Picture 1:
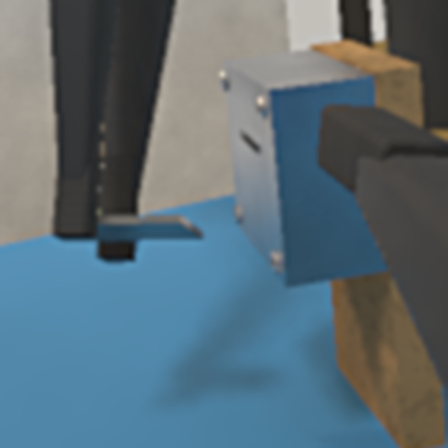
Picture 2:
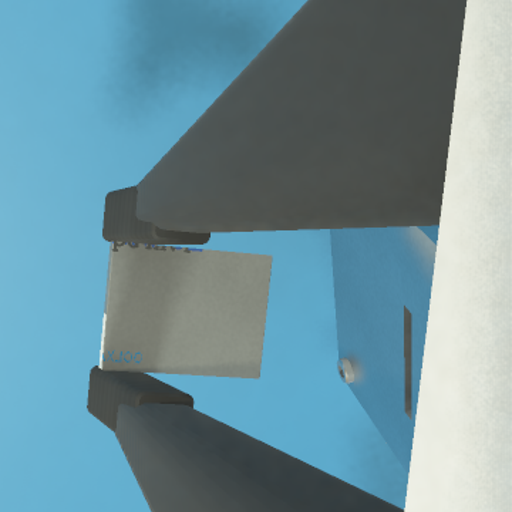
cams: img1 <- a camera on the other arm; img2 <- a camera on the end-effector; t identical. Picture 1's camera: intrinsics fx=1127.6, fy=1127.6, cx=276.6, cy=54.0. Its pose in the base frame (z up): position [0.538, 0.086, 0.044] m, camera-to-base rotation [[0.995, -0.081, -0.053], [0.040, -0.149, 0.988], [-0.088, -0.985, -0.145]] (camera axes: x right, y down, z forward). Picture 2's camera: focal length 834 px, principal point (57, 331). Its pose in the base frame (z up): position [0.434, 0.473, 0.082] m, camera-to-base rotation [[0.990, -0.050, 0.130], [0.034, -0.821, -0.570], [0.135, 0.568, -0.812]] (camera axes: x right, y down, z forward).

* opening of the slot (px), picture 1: (250, 142)
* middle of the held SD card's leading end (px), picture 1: (192, 227)
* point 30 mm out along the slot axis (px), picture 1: (141, 157)
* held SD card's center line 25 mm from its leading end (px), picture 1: (106, 229)
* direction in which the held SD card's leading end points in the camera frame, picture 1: [0.98, -0.06, -0.19]
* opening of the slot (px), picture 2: (408, 365)
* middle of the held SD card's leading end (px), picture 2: (264, 317)
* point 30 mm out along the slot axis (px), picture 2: (241, 413)
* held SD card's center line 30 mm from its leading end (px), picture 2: (116, 306)
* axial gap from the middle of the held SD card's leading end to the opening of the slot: 18.1 mm
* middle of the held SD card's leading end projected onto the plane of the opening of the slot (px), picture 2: (354, 291)
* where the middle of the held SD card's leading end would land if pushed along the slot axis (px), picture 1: (256, 217)

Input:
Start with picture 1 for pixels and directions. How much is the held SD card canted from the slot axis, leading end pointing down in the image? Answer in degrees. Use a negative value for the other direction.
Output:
6

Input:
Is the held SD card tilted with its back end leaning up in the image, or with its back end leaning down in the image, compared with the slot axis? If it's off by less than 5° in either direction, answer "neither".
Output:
up

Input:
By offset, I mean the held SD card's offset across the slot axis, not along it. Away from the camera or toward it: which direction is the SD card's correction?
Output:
Toward the camera.

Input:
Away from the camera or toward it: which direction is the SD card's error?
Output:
Away from the camera.

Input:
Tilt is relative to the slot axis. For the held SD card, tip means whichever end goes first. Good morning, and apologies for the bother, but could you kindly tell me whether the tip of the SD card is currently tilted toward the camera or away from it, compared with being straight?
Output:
Toward

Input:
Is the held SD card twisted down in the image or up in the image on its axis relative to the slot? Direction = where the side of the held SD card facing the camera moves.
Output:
up

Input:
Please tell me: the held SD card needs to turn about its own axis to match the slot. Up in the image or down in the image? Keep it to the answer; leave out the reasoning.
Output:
down

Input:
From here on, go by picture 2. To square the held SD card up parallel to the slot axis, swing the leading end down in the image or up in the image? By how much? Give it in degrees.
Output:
up, 18°

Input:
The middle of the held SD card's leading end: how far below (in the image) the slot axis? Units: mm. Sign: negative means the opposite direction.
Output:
-15.8

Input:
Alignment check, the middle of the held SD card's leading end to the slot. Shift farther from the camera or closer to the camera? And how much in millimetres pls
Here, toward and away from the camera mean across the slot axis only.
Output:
closer, 15.1 mm

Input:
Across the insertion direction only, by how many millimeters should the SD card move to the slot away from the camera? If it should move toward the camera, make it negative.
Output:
-15.1 mm
